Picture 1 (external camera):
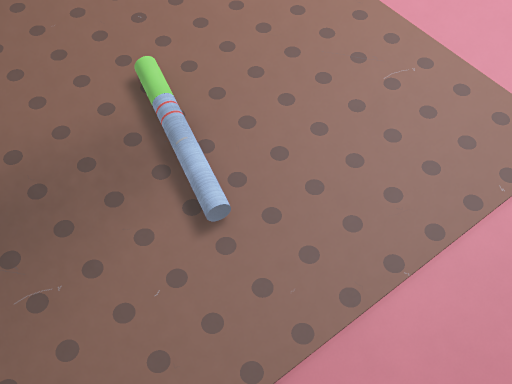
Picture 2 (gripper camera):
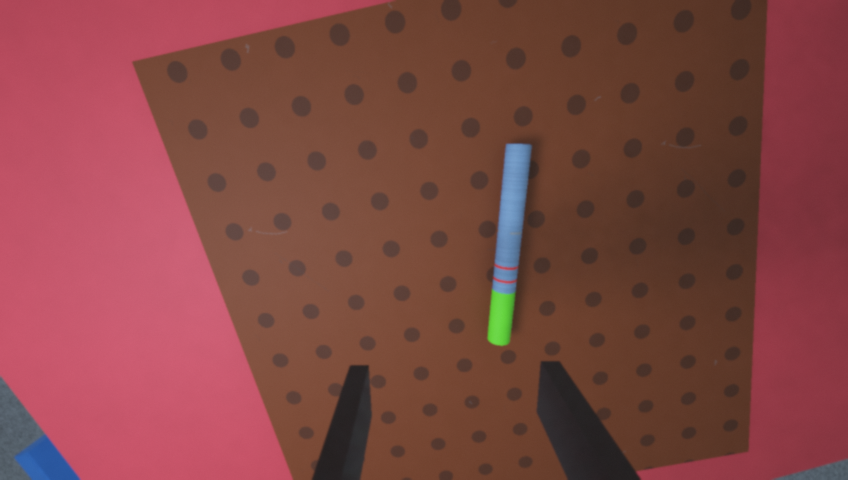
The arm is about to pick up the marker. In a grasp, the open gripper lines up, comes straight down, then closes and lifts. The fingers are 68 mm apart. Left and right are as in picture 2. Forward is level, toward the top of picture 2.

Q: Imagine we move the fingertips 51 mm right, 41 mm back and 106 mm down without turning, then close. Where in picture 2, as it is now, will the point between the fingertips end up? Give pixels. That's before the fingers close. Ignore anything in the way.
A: (506, 338)

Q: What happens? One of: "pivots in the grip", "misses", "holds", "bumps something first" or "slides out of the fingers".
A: holds

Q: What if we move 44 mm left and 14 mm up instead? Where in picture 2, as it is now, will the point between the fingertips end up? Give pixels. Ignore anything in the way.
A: (336, 415)

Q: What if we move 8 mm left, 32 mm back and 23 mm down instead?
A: (431, 412)
